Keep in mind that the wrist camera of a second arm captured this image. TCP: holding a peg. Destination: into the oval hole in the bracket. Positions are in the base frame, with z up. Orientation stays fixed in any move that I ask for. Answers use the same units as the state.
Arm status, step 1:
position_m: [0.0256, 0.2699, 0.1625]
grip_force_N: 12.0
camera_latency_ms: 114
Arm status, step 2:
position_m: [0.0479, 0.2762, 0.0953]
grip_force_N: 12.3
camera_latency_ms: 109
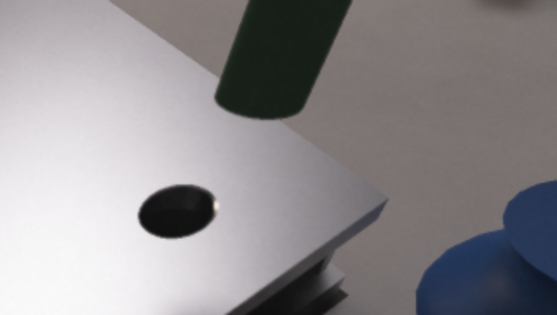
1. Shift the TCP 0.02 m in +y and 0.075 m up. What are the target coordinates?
[0.0479, 0.2962, 0.1703]

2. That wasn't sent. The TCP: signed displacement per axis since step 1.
[0.0223, 0.0063, -0.0672]

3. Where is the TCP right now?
[0.0479, 0.2762, 0.0953]
